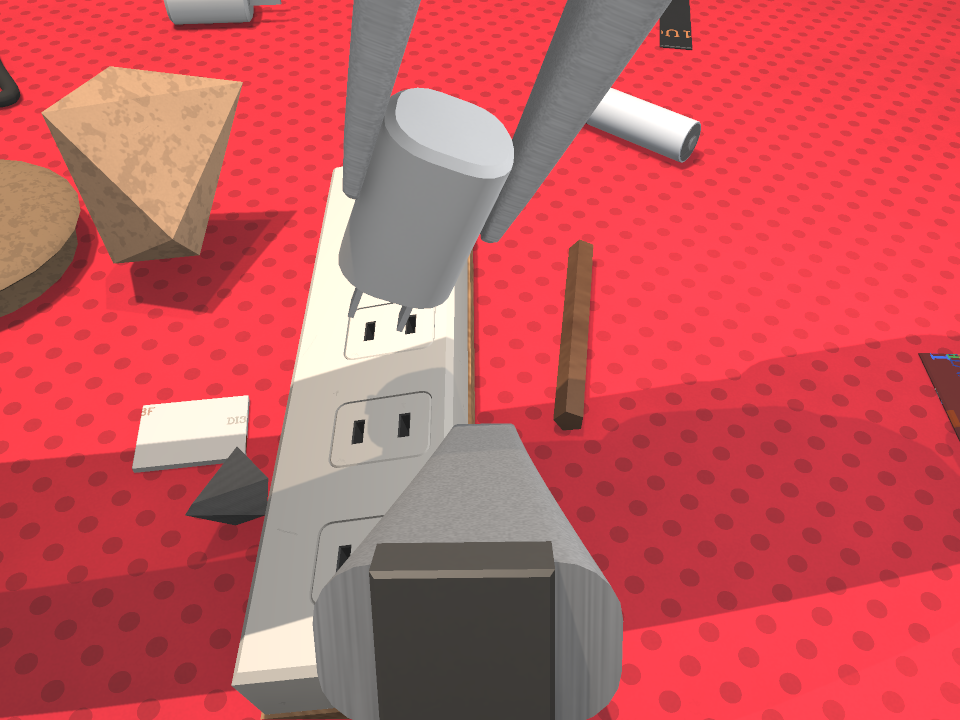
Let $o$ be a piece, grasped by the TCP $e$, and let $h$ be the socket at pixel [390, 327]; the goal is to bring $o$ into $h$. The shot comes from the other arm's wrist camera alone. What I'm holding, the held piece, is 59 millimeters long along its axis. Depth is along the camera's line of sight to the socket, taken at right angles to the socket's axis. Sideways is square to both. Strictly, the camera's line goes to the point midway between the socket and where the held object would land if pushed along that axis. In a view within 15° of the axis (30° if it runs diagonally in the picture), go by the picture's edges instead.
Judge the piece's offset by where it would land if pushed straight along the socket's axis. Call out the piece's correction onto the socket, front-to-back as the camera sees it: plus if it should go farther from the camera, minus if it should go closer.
+23 mm
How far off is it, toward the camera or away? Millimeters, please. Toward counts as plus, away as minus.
+23 mm
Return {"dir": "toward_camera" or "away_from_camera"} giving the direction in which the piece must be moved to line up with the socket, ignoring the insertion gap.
{"dir": "away_from_camera"}
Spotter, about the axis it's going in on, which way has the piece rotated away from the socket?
Clockwise
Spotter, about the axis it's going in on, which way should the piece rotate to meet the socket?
Counterclockwise
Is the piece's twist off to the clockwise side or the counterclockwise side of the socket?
clockwise
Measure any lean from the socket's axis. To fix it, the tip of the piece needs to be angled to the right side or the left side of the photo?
It needs to be angled to the right side.
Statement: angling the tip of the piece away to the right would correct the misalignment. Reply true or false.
true
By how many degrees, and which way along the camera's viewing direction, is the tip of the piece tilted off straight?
14° away from the camera
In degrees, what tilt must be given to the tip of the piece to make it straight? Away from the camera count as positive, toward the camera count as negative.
-14°
